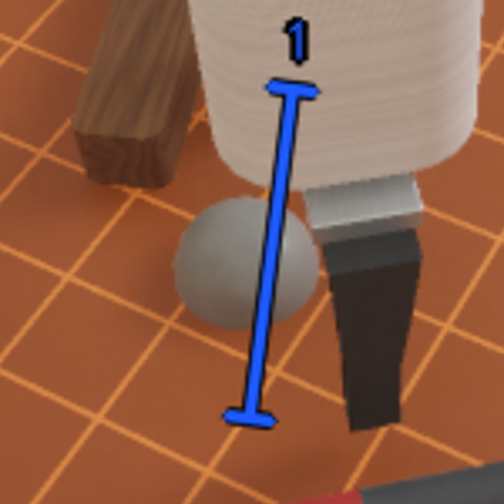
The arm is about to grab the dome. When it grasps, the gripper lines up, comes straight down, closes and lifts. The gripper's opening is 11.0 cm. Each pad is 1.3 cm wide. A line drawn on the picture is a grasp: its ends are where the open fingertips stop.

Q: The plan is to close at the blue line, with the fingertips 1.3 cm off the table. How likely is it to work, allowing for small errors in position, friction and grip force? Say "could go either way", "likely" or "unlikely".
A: unlikely
